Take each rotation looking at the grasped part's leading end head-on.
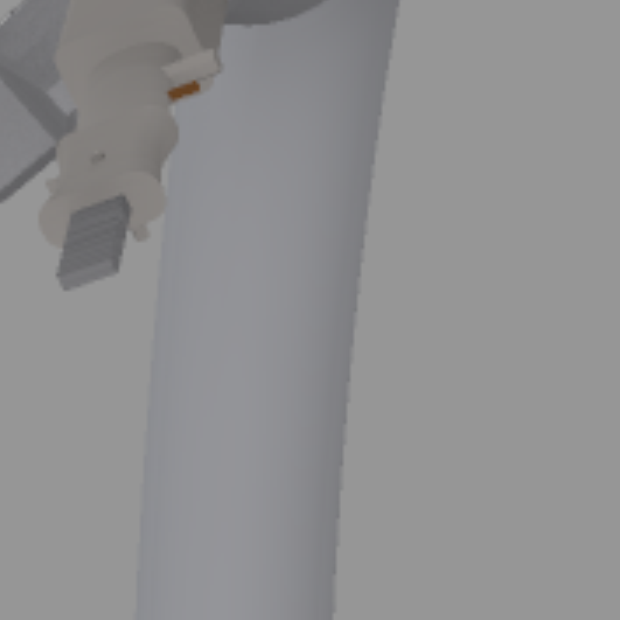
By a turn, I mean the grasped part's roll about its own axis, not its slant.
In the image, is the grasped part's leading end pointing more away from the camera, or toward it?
Toward

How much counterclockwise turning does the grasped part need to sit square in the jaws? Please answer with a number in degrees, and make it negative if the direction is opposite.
18.4
